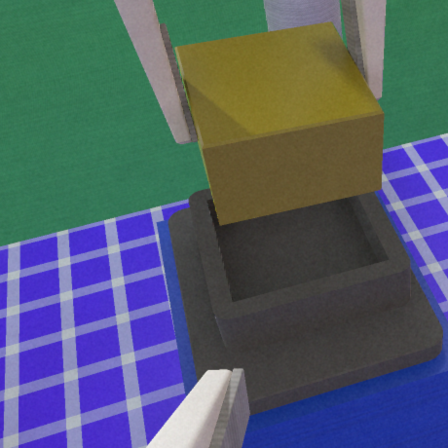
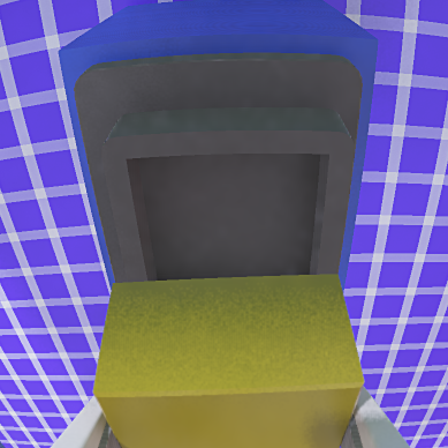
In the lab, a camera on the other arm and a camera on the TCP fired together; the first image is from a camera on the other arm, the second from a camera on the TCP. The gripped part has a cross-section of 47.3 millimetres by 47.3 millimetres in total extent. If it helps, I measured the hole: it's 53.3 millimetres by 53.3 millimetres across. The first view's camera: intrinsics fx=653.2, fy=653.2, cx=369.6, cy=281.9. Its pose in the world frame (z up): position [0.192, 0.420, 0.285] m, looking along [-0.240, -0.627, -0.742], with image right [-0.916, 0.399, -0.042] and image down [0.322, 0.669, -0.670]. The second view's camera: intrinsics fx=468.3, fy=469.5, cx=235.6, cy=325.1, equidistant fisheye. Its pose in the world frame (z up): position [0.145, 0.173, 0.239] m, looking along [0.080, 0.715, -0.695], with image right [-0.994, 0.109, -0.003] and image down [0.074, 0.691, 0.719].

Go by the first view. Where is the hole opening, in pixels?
[293, 228]
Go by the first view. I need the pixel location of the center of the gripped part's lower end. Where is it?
[283, 157]
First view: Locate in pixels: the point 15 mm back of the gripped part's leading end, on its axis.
[278, 116]
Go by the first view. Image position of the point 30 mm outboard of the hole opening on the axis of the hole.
[281, 159]
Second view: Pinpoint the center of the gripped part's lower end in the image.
[228, 345]
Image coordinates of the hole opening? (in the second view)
[230, 237]
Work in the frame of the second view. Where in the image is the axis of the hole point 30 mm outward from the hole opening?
[228, 309]
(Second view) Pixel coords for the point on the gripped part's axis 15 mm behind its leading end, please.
[230, 398]
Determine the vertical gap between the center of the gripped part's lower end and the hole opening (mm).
36 mm
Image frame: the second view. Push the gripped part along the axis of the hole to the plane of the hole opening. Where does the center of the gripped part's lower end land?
[230, 255]
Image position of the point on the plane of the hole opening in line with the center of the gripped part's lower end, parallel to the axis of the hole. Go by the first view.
[297, 240]
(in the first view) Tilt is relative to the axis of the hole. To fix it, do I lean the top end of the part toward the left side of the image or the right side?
Left side
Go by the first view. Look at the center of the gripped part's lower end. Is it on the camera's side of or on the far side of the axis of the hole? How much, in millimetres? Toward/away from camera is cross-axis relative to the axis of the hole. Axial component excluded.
camera's side, 7 mm
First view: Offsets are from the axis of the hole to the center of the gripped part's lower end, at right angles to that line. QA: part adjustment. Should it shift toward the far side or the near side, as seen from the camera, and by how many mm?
Far side, 7 mm
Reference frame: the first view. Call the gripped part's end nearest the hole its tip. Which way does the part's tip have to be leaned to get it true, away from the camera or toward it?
Toward
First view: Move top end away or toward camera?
away
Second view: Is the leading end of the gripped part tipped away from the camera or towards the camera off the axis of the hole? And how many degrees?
towards, 4°
